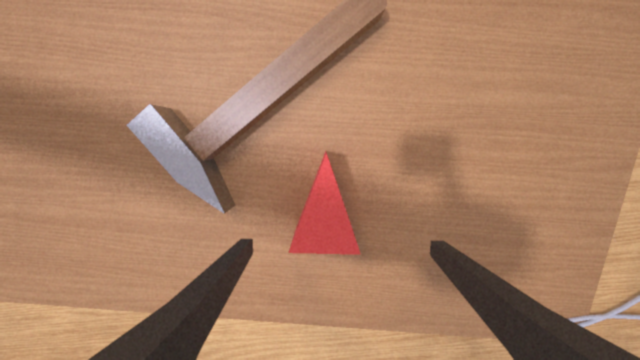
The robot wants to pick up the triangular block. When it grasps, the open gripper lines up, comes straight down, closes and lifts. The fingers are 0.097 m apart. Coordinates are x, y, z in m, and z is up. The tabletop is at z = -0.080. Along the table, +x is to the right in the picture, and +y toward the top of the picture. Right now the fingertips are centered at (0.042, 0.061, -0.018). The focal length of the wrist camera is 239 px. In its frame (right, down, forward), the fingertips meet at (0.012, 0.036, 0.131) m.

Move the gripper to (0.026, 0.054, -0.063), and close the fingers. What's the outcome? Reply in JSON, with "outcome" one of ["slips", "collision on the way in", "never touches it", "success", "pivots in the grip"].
{"outcome": "success"}

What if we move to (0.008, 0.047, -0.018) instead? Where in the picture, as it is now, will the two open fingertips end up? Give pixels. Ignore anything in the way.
(193, 268) and (366, 269)
